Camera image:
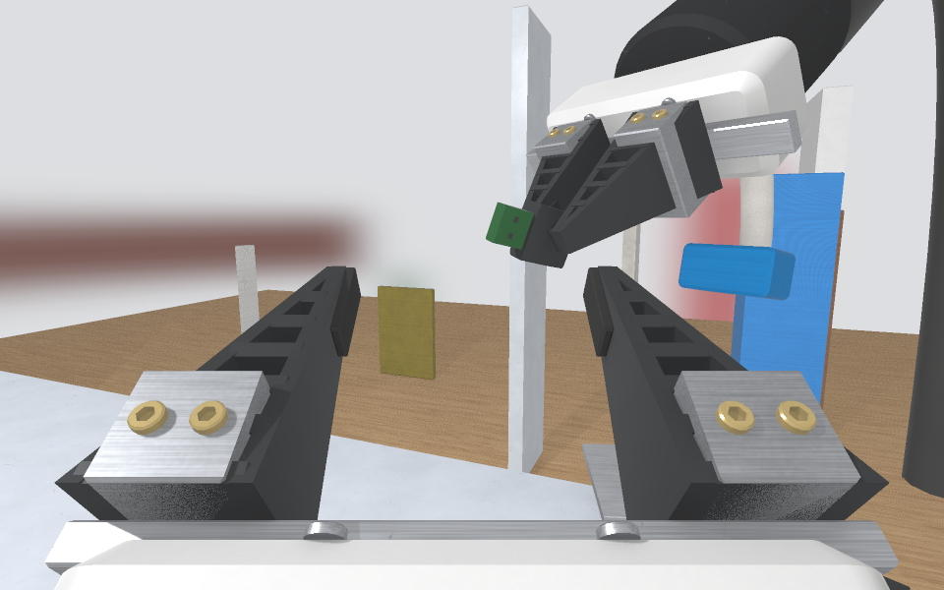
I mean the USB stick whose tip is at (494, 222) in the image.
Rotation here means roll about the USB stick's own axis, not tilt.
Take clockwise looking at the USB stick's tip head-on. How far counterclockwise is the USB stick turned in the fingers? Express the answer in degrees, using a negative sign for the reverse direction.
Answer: -14

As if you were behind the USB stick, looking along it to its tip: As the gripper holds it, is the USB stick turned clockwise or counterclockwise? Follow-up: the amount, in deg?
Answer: Counterclockwise, 14°

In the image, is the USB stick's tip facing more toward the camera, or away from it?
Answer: Toward

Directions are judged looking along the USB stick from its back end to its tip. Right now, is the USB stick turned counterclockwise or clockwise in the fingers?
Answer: Counterclockwise
